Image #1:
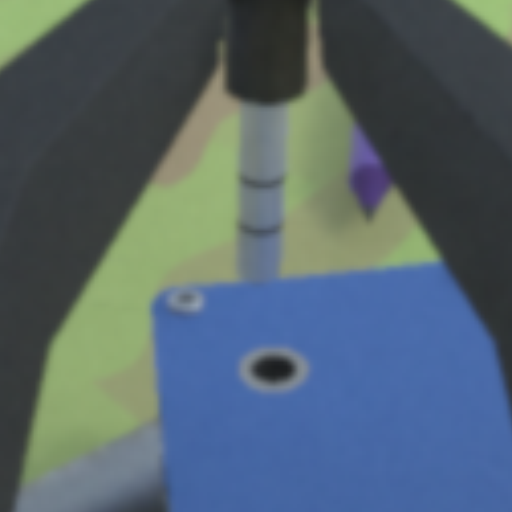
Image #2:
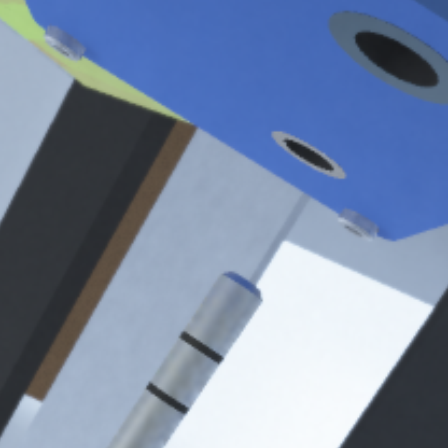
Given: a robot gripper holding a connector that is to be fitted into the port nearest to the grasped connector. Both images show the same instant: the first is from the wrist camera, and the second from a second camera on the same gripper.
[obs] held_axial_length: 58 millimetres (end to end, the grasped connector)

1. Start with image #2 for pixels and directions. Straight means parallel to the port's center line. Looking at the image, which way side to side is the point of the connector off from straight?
Right
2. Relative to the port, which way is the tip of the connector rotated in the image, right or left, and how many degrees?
Right, 2.3 degrees
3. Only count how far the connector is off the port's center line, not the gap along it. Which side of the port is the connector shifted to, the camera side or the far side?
The far side, 3 mm.
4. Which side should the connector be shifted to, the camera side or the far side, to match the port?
The camera side, 3 mm.
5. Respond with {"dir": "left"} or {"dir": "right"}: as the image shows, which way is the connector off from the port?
{"dir": "right"}
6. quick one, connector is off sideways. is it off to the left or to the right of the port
to the right
